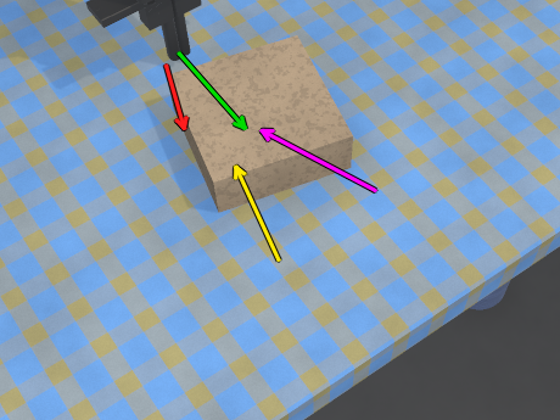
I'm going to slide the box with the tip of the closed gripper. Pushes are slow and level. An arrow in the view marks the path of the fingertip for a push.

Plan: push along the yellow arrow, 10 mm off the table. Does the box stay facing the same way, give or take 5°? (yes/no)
no
